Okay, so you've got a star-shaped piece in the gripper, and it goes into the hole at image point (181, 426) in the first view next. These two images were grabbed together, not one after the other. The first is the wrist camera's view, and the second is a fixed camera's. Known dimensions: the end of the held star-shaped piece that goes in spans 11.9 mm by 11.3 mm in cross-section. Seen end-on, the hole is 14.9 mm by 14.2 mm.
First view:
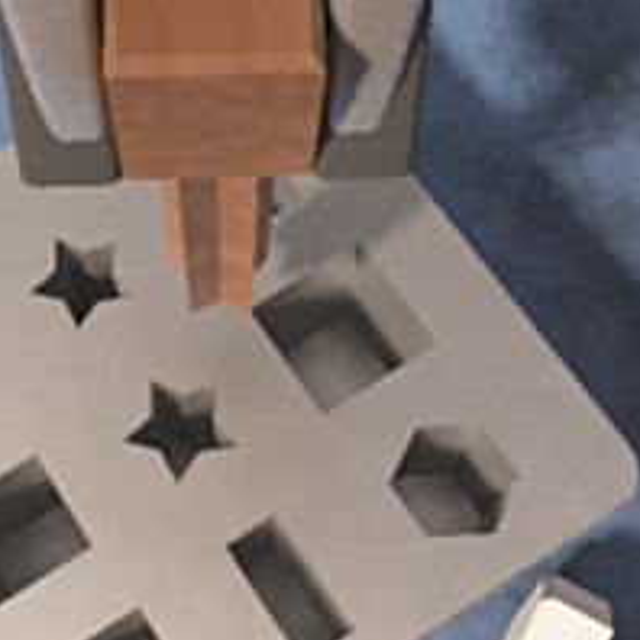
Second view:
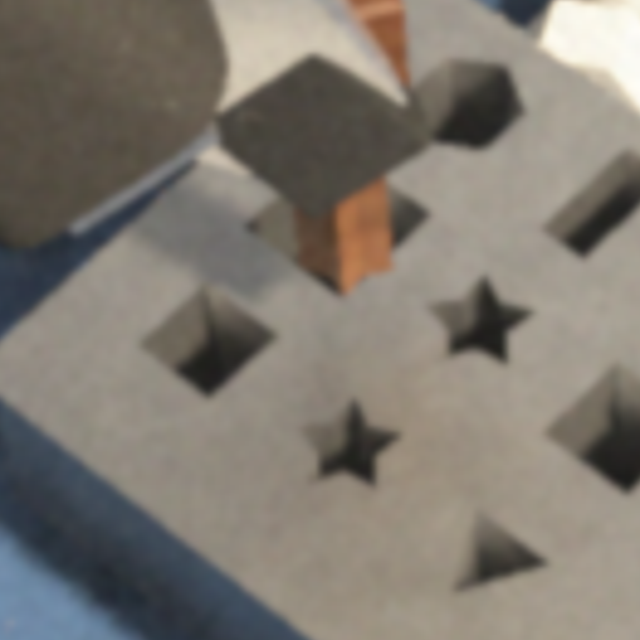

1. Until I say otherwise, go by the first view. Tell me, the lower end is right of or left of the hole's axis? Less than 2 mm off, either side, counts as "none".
Right

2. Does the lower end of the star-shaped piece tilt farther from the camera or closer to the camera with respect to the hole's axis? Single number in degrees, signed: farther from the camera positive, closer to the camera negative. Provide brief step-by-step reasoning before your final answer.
If it were straight, the star-shaped piece would be seen about 24° from end-on
It's seen about 23° from end-on
Its upper end leans 24 - 23 = 1° closer to the camera, so its lower end points farther from the camera
Final answer: 1

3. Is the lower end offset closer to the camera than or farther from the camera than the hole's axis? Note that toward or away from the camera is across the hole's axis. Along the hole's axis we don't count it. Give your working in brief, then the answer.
The first view: lower end at (219, 274), hole at (181, 426)
The second view: lower end at (346, 258), hole at (478, 322)
Let g be the gap along the axis, d the offset away from the first view's camera, and s the offset to the right in the first view
s ≈ 8.0 mm
In the first view it looks 16.8 mm out along the axis: 0.29 g + 0.95 d - 0.09 s = 16.8
In the second view it looks 9.6 mm out along the axis: 0.55 g - 0.29 d + 0.78 s = 9.6
Solving: g = 13.6 mm, d = 14.3 mm
Final answer: Farther
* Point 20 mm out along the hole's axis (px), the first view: (167, 376)
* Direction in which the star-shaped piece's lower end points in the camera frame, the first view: [0.02, 0.26, 0.96]
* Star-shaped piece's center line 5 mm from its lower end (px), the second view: (344, 235)
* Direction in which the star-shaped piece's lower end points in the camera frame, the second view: [0.04, 0.49, 0.87]
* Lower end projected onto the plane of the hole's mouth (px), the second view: (354, 316)
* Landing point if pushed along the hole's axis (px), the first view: (224, 315)

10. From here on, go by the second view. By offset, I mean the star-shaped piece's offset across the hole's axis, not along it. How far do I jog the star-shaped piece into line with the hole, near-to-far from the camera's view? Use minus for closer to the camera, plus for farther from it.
-2.9 mm
